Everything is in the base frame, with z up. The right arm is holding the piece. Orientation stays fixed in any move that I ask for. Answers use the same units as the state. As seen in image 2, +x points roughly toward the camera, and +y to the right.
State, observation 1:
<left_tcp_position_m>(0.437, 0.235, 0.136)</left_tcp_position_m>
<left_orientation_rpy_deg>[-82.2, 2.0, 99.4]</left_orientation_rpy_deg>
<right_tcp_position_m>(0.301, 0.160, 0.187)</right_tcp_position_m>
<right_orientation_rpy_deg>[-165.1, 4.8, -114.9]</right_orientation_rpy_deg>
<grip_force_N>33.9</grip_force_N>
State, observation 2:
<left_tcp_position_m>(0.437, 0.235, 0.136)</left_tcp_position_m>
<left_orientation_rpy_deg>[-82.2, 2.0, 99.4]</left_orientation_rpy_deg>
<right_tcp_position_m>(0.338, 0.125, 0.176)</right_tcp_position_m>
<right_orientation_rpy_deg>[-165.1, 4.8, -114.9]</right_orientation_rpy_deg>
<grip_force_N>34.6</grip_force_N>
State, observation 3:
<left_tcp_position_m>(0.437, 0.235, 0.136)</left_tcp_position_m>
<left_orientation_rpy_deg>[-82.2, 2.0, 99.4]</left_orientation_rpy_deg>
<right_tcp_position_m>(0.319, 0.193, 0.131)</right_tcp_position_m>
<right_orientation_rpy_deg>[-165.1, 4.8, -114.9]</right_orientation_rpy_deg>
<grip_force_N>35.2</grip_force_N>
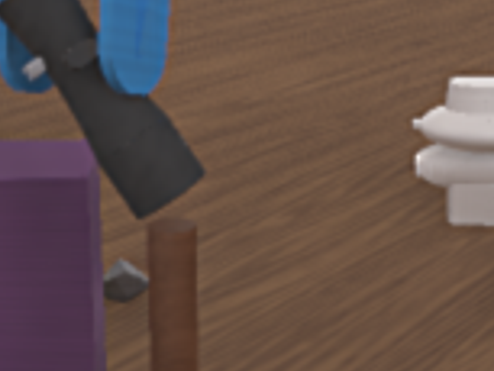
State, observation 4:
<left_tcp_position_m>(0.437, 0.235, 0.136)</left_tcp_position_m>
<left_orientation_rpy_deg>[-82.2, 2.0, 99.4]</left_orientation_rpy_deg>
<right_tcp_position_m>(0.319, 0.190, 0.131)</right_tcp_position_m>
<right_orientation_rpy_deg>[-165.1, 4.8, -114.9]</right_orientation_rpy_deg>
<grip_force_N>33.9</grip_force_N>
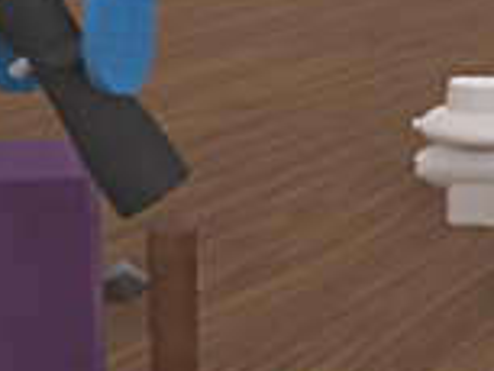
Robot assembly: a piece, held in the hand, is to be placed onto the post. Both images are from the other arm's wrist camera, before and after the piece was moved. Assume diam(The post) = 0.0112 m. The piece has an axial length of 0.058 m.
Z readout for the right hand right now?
0.131
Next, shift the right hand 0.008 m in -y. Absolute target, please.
(0.319, 0.182, 0.131)
